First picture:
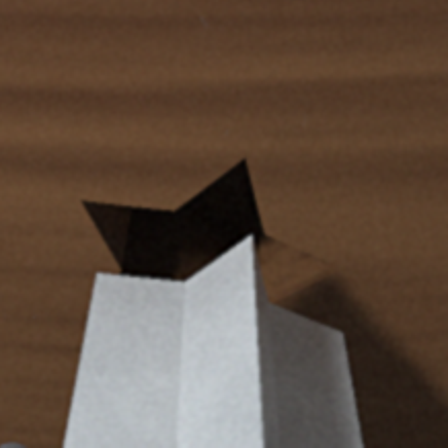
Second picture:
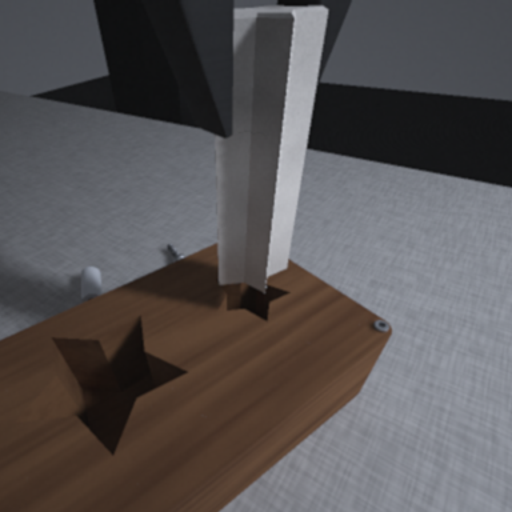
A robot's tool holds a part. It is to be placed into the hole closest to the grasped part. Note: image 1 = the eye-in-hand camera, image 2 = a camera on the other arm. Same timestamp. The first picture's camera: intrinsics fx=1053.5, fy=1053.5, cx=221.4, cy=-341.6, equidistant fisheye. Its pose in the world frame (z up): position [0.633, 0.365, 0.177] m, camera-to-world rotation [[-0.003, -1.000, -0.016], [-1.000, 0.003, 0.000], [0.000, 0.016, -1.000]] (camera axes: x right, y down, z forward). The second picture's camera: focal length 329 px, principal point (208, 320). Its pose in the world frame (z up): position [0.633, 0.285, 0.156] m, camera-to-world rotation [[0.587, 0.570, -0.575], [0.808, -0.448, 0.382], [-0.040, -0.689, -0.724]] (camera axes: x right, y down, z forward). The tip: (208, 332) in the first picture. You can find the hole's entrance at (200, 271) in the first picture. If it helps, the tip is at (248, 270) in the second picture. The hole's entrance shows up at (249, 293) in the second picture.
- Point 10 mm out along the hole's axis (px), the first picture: (198, 311)
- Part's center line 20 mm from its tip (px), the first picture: (207, 431)
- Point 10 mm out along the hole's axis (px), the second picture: (250, 277)
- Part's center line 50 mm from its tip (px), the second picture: (255, 156)
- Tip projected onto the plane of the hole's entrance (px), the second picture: (247, 294)
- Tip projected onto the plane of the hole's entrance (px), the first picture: (210, 272)
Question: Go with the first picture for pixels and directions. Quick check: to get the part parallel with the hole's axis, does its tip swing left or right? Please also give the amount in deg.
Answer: 0°
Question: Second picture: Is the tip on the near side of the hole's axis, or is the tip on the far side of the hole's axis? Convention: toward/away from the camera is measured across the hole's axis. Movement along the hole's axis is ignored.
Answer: Near side
